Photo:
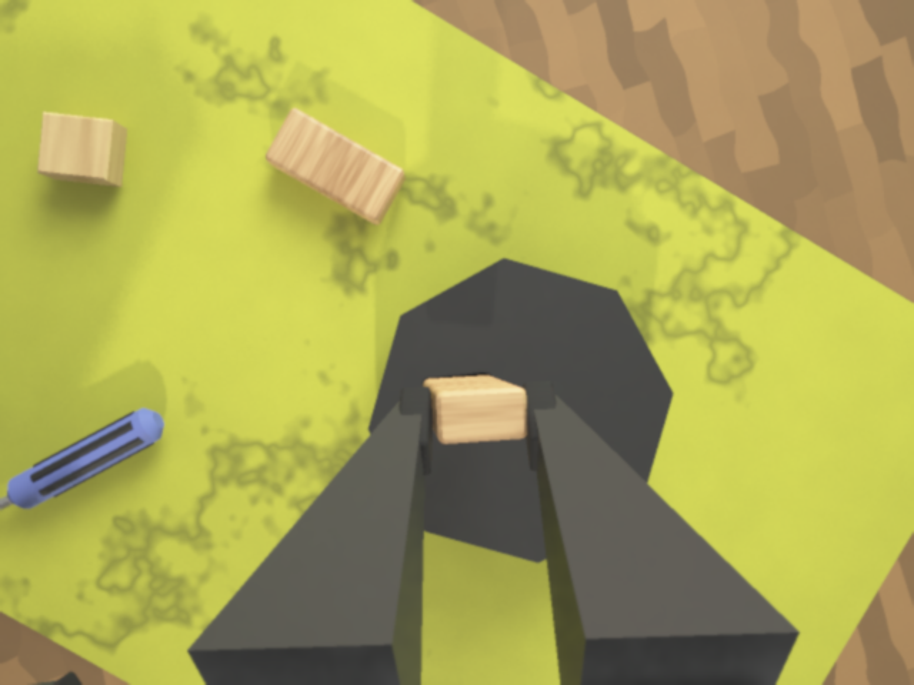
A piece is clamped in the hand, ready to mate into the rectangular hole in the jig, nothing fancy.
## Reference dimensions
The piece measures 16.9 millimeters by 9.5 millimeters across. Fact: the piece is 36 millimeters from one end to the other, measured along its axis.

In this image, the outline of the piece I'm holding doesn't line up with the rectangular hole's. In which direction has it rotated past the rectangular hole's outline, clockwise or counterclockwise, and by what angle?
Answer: Clockwise, 4°.
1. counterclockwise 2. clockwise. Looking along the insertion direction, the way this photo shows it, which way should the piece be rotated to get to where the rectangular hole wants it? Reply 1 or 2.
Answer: 1
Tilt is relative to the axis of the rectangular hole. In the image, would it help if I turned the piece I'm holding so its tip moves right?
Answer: Yes
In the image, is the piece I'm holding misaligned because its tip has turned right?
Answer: No
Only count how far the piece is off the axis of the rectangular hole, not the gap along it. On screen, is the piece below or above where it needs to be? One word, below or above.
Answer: above
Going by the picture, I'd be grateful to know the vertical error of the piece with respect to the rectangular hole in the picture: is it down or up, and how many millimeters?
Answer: Up, 0.9 mm
